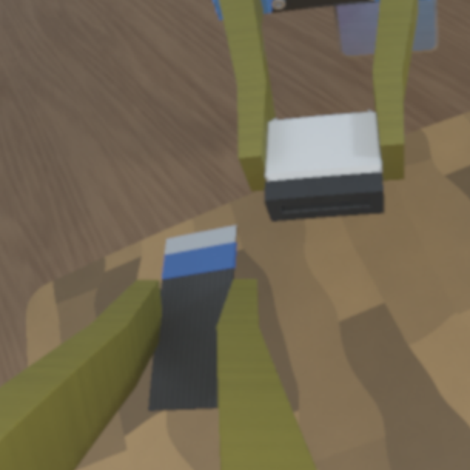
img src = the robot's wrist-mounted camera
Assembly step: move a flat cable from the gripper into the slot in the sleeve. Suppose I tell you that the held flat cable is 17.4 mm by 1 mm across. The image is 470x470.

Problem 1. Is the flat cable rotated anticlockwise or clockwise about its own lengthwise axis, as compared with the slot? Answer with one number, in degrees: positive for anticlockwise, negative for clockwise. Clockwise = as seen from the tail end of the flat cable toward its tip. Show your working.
Across its tip, its midline runs from [167, 240] to [237, 226]
Matched to the slot, that would run from [164, 236] to [239, 230]
So it's rolled about 11° anticlockwise
=> 11
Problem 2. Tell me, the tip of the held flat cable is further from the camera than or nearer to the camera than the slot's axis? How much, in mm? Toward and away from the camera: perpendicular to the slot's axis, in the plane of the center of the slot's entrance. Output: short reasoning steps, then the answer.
Tip at [201, 233], slot at [325, 206]
Gap along the axis ≈ 2.8 mm
Pushed straight in, it lands at [202, 222]
Its miss has a component of 21.3 px further from the camera
Scale that way ≈ 2.57 px/mm
Offset = 21.3 / 2.57 = 8.3 mm
=> further, 8.3 mm
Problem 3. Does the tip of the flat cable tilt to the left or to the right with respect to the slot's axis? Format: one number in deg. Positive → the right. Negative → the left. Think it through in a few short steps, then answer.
Tip at [201, 233]
30 mm back along its center line: [188, 366]
If it were straight, that would be at [189, 365]
The difference has a component of 0.7 px to the left
At about 5.03 px/mm, that's 0.7 / 5.03 = 0.1 mm
Its tail end leans asin(0.1 / 30) = 0° that way
=> 0
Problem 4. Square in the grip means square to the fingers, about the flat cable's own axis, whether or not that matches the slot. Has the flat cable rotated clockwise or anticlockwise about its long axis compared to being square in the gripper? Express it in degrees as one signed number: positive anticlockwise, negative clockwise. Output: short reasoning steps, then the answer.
Across its tip, its midline runs from [167, 240] to [237, 226]
Square in the fingers, that would run from [163, 233] to [240, 233]
So it's rolled about 19° anticlockwise
=> 19
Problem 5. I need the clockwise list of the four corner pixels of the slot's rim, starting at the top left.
[281, 207], [368, 201], [369, 206], [283, 212]
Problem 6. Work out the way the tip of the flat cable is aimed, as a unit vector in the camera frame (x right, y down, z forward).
[0.00, -0.91, 0.41]
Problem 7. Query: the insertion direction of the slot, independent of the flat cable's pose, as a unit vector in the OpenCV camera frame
[0.00, -0.90, 0.43]
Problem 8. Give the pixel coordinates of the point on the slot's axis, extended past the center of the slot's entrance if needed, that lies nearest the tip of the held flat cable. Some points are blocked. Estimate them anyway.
[325, 218]
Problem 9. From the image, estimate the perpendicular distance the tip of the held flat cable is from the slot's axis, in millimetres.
27.5 mm
